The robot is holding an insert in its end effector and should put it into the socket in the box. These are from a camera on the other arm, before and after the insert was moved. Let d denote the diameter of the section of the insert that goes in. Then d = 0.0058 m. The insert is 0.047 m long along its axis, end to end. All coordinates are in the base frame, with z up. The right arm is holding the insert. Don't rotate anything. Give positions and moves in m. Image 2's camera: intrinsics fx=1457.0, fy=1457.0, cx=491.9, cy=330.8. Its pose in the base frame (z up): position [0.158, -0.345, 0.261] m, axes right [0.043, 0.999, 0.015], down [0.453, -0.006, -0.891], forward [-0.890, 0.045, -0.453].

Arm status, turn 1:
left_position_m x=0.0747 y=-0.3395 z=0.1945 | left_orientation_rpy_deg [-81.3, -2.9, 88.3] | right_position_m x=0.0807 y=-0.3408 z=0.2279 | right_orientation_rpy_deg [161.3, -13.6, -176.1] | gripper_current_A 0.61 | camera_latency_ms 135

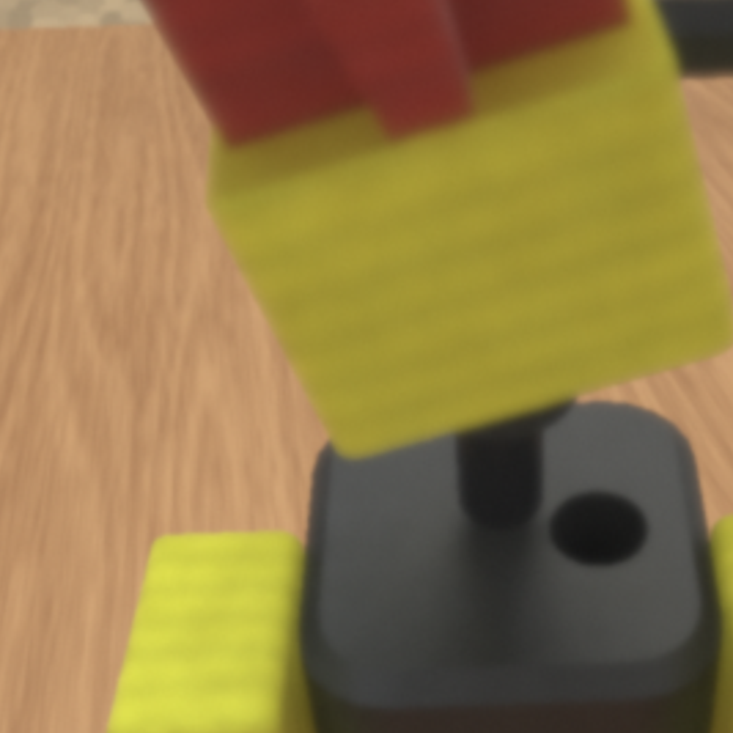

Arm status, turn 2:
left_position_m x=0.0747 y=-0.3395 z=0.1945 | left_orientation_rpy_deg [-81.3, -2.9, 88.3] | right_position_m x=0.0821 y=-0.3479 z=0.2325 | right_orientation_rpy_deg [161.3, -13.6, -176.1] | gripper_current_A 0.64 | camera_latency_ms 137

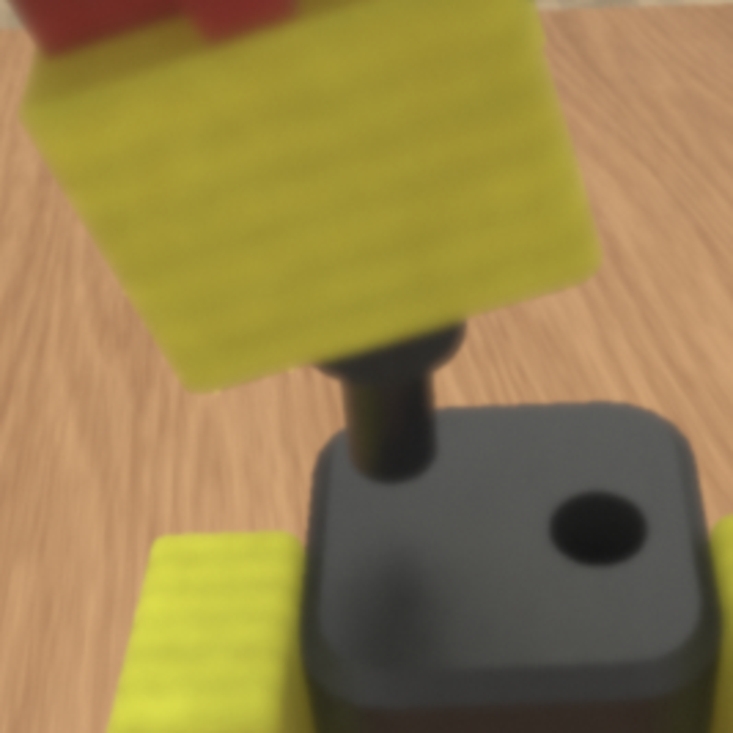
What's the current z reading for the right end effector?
0.2325
